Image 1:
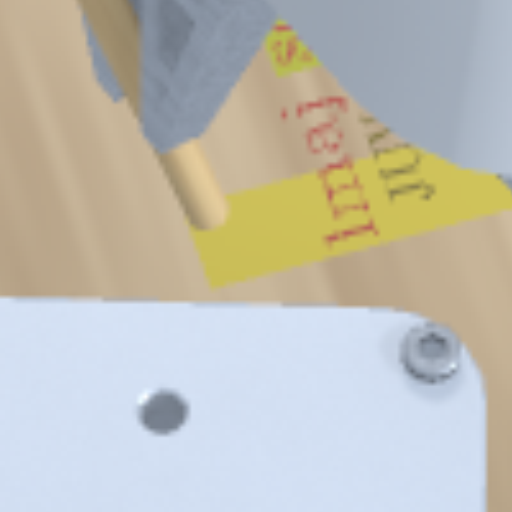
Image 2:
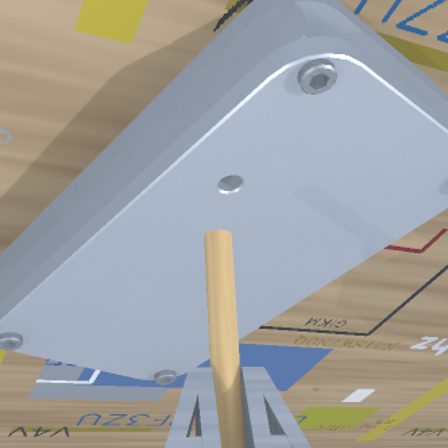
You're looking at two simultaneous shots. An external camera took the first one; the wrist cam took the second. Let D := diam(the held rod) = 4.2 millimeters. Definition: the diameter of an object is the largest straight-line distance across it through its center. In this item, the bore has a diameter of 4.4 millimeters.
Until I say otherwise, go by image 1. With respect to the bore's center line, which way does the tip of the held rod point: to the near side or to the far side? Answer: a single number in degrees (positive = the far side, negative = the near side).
2
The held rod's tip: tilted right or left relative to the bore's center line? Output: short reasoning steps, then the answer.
Tip at [207, 210]
30 mm back along its center line: [132, 58]
If it were straight, that would be at [207, 43]
The difference has a component of 75.3 px left
At about 11.16 px/mm, that's 75.3 / 11.16 = 6.7 mm
Its back end leans asin(6.7 / 30) = 13° that way, so its tip points right
=> Right
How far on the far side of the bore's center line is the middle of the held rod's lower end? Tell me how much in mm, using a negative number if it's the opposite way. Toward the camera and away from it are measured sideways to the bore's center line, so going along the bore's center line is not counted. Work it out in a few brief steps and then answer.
Image 1: tip at [207, 210], bore at [162, 411]
Image 2: tip at [217, 235], bore at [230, 184]
Let g be the gap along the axis, d the offset away from image 1's camera, and s the offset to the right in image 1
s ≈ 4.5 mm
In image 1 it looks 18.8 mm out along the axis: 0.46 g + 0.89 d - 0.01 s = 18.8
In image 2 it looks 7.0 mm out along the axis: 0.78 g - 0.49 d - 0.4 s = 7.0
Solving: g = 18.6 mm, d = 11.6 mm
=> 11.6
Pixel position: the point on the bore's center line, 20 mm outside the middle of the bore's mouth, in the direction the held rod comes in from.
[160, 311]
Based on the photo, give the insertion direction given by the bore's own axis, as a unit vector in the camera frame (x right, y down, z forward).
[-0.04, 0.37, 0.93]
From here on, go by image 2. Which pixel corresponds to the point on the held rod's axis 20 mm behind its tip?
[225, 365]
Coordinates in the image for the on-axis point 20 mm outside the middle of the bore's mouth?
[253, 276]
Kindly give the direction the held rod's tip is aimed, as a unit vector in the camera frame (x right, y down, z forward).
[-0.03, -0.91, 0.41]
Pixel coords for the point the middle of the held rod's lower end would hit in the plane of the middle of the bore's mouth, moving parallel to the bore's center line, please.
[198, 146]
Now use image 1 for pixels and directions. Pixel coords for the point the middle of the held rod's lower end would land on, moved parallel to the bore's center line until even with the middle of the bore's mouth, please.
[208, 305]
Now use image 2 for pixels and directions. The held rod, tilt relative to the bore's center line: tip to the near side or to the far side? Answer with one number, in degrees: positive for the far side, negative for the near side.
-10
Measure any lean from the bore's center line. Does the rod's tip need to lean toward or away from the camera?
It needs to lean away from the camera.
